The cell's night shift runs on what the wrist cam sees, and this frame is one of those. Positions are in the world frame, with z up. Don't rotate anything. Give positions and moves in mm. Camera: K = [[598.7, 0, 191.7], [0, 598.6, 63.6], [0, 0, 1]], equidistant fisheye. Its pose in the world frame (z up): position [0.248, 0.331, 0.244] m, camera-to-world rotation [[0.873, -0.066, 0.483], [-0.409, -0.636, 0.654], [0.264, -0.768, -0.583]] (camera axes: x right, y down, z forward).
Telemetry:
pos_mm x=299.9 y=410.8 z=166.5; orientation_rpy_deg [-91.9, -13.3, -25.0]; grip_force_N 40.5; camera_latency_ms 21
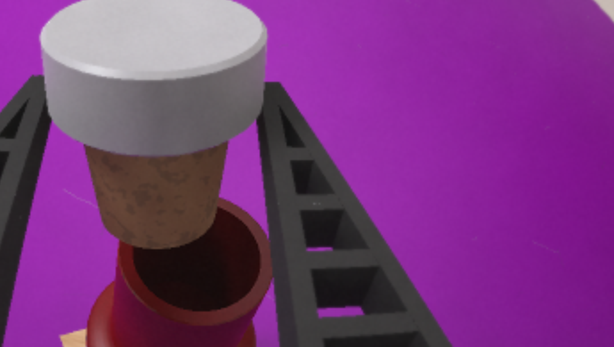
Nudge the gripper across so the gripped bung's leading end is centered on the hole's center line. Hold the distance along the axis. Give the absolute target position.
x=309.0 y=404.2 z=167.7
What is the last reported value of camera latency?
21 ms
